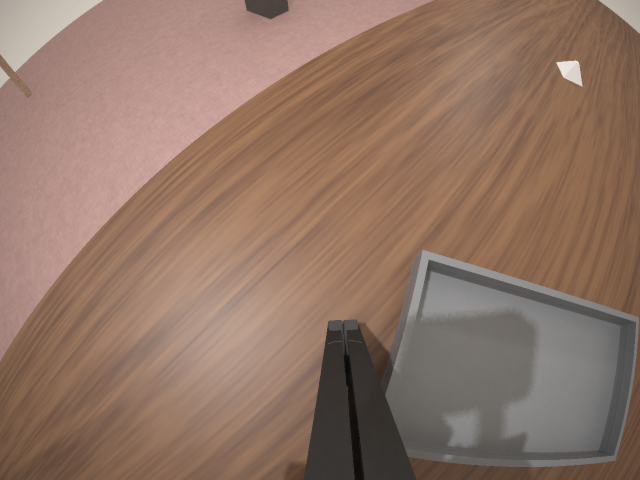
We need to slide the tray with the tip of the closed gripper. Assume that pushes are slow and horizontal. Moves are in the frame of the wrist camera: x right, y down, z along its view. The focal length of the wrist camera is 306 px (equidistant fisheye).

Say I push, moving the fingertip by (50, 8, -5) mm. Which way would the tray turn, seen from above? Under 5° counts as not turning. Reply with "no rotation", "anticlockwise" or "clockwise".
no rotation
